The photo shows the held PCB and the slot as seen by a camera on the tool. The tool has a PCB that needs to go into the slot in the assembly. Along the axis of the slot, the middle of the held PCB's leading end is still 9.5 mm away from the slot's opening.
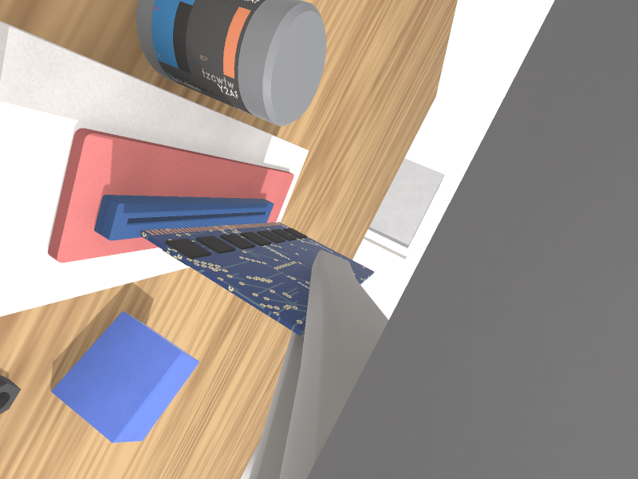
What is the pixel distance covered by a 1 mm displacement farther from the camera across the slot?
1.1
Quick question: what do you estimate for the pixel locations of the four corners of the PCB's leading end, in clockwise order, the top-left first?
(146, 229), (277, 222), (276, 224), (144, 234)
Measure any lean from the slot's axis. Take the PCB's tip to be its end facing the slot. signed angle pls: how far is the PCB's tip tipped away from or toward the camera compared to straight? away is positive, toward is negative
+2°
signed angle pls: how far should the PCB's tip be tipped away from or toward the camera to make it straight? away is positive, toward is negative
-2°
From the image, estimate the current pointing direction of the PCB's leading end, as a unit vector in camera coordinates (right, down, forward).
[-0.85, -0.44, 0.29]
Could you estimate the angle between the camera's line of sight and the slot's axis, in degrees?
59 deg
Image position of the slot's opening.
(217, 216)
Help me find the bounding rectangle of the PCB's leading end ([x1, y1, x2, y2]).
[144, 222, 277, 234]
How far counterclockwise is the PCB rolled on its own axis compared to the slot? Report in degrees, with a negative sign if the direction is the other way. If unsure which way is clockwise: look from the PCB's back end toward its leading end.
-1
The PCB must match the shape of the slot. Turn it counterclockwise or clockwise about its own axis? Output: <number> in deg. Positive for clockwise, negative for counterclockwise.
-1
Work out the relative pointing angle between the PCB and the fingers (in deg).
69 deg
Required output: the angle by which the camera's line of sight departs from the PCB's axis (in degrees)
59 deg
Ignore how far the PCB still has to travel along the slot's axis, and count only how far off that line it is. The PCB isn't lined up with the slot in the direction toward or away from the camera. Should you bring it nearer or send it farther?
Farther
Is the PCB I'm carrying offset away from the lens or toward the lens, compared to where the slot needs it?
It's offset toward the lens.
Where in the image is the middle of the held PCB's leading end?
(229, 226)
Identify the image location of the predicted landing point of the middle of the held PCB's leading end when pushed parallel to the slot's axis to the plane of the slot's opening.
(213, 217)
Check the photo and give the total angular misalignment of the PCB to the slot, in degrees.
2 deg
